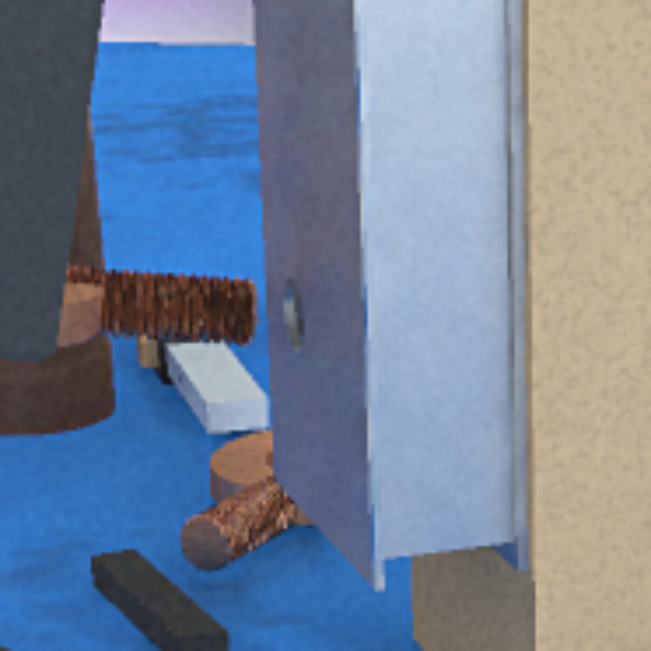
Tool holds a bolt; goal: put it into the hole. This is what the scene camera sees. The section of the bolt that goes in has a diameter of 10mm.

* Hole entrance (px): (293, 314)
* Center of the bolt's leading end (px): (249, 312)
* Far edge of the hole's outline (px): (284, 315)
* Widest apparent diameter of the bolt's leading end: 67 px
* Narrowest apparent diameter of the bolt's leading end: 17 px
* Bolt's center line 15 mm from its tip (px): (144, 305)
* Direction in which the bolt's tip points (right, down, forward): [0.91, 0.04, 0.42]
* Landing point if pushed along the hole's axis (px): (274, 310)
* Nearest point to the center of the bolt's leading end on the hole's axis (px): (267, 316)
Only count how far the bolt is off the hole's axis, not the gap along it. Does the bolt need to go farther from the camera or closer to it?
Closer to the camera, by 10.6 mm.
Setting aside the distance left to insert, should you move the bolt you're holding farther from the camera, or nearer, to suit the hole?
Nearer
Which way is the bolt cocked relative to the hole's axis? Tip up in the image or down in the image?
Down
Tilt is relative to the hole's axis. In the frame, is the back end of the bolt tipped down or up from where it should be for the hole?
up
